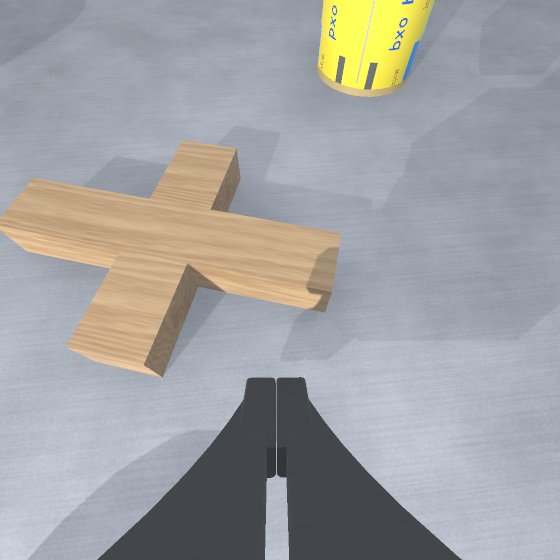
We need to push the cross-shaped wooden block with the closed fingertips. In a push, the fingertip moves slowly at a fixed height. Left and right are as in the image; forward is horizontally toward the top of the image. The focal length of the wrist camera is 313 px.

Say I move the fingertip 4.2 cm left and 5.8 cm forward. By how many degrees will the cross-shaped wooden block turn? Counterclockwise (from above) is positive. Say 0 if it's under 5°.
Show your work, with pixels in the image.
The push goes from (276, 389) to (180, 249).
In the image, it goes mostly up.
The center of mass is at (174, 242). Projected to the push's height, it's at (172, 238).
The push's line passes through the center of mass.
Pushing up, through the center of mass, slides it with almost no turn.
Answer: 0

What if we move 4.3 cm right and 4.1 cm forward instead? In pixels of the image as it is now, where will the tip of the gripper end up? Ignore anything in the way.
(382, 285)

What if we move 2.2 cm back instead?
(275, 462)
